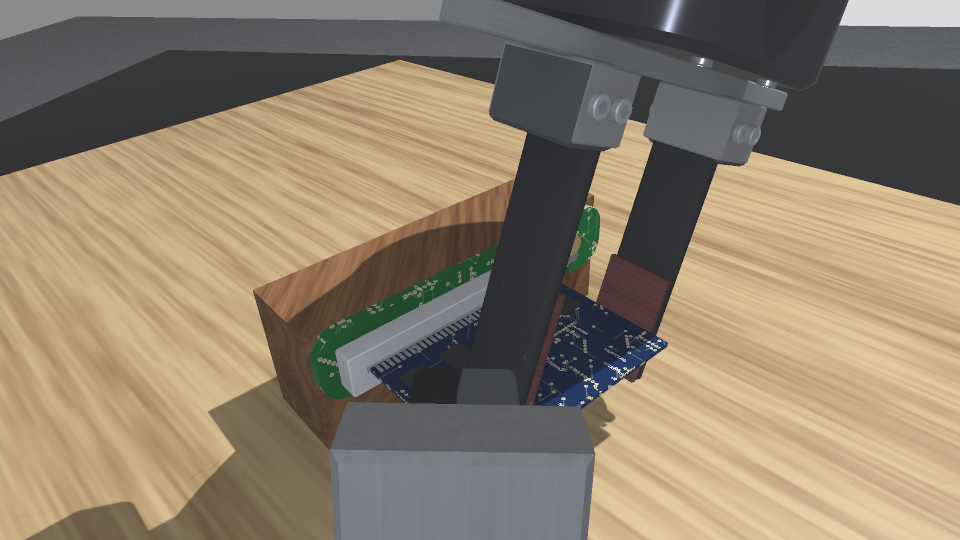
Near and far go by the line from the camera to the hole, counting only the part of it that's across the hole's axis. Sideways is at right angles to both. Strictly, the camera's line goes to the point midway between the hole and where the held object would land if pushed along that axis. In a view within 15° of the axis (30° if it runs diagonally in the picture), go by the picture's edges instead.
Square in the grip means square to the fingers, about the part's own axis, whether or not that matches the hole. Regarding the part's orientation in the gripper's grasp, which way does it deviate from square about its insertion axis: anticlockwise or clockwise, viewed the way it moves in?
Anticlockwise

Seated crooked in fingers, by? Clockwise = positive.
-20.9°
